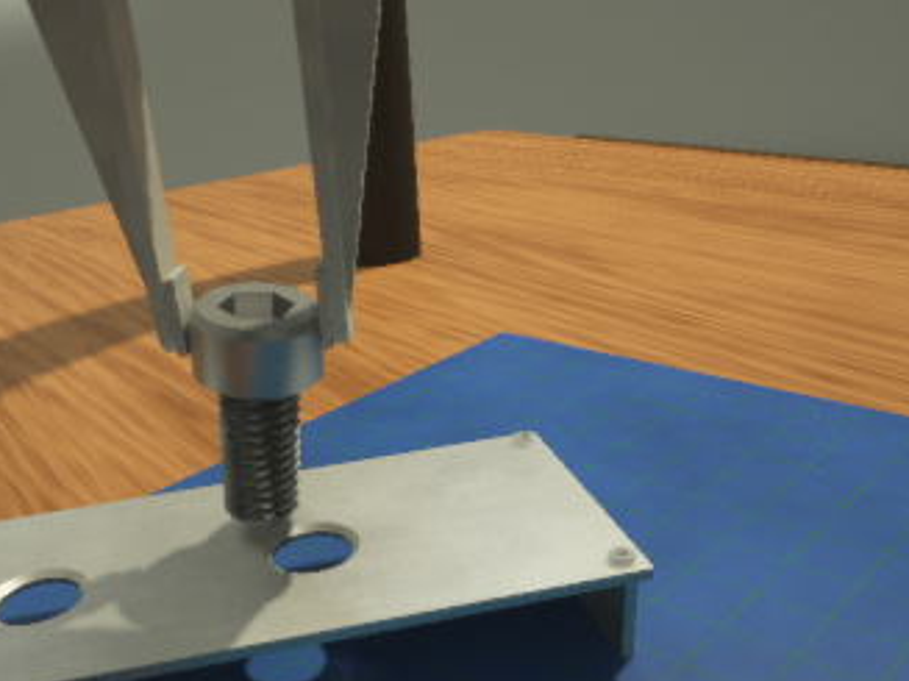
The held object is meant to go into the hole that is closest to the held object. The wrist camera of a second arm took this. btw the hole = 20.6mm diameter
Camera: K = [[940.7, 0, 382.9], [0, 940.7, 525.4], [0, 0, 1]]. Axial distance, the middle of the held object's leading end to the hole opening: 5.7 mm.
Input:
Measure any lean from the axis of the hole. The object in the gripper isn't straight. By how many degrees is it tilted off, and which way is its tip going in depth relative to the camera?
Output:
7.0°, tip away from the camera
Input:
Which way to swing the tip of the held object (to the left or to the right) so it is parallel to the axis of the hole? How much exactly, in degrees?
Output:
right, 6.8°
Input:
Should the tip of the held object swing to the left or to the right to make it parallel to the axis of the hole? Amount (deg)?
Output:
right, 6.8°
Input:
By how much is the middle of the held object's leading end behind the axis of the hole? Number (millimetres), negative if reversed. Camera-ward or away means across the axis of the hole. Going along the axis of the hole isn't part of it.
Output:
15.1
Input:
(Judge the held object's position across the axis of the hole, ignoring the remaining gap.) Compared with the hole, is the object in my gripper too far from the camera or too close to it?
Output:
It's too far from the camera.
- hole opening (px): [311, 546]
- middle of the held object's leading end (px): [261, 505]
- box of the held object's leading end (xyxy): [226, 486, 296, 526]
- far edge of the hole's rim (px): [307, 526]
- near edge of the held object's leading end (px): [263, 525]
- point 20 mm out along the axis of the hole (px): [301, 475]
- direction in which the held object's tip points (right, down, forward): [-0.05, 0.81, 0.58]
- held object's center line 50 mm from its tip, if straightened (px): [230, 319]
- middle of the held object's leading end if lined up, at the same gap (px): [308, 527]
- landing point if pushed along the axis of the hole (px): [265, 524]
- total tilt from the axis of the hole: 9.8°
